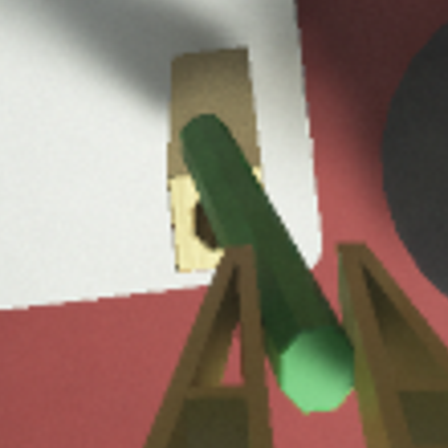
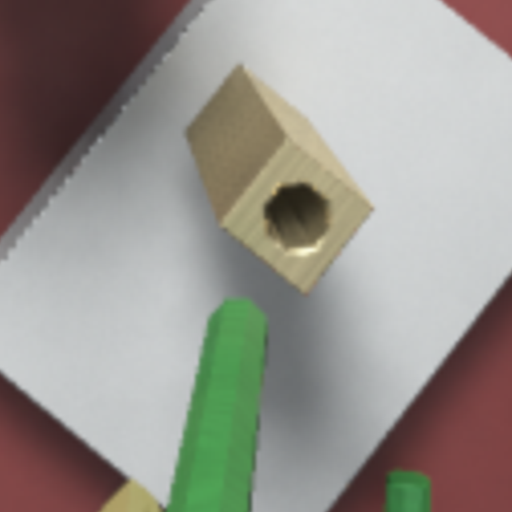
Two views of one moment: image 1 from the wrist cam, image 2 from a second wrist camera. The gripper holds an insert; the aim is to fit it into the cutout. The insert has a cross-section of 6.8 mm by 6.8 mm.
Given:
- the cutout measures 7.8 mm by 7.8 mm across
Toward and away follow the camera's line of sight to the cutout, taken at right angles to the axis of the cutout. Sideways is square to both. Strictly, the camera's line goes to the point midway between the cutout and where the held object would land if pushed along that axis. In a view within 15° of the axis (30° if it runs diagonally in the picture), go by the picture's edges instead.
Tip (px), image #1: x=204, y=140
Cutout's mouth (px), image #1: x=219, y=219
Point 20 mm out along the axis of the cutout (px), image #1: x=221, y=284
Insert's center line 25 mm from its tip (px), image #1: x=231, y=194
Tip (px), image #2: x=238, y=328
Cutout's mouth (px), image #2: x=297, y=217
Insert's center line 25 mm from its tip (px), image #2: x=227, y=398
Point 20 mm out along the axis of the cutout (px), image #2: x=323, y=263
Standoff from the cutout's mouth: 7 mm
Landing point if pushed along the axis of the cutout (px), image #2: x=232, y=310
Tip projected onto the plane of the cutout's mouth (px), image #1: x=204, y=122
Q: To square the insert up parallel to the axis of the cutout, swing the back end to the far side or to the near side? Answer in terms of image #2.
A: Far side
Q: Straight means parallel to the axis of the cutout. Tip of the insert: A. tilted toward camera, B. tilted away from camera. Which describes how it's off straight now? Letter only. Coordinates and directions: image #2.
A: B
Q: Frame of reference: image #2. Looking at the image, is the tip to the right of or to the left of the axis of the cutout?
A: Left
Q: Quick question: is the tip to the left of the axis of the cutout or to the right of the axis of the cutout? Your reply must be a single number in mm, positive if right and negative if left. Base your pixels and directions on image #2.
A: -12
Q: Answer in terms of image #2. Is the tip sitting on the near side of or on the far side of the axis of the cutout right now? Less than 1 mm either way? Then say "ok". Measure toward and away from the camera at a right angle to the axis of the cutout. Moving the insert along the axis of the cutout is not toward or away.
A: Far side
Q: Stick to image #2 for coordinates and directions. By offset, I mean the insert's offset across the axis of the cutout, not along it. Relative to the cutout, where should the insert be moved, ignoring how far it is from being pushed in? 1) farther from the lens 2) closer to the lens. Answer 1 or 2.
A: 2
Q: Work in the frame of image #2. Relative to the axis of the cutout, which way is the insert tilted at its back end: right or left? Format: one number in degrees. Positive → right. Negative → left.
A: -7
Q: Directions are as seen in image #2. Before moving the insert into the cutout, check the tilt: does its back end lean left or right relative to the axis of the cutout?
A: Left
